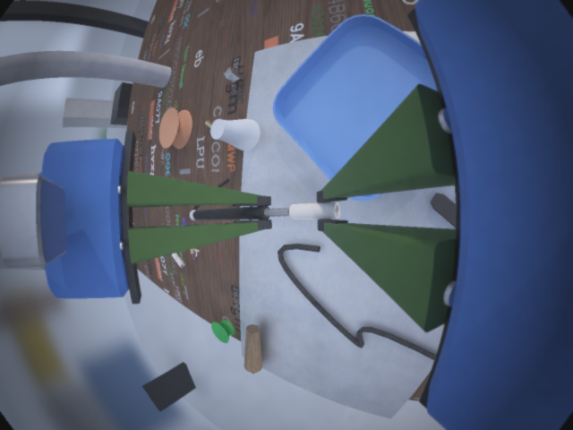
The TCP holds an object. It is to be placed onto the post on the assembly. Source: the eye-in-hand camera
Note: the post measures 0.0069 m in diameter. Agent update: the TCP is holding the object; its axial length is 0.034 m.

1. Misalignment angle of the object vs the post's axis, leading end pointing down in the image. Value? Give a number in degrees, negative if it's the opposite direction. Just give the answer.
0
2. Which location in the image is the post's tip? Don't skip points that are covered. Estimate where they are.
[289, 211]
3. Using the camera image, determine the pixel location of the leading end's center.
[293, 211]
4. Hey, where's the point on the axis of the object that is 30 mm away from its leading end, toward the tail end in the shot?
[331, 210]
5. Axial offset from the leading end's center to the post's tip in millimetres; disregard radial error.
2.9 mm
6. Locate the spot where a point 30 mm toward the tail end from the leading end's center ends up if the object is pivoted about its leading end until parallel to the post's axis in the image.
[331, 210]
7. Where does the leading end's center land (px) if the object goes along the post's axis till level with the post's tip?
[289, 212]
